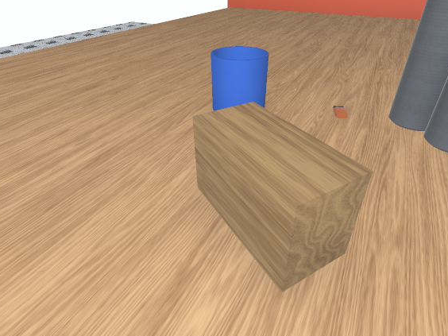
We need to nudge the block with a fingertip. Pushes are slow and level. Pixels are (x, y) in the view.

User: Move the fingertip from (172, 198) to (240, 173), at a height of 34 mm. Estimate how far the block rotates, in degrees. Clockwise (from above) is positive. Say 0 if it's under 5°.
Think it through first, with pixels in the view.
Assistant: In the view, it goes mostly right.
The center of mass is at (265, 181).
The push's line passes above the center of mass.
Pushing right, above the center of mass, turns it clockwise.
Answer: 20
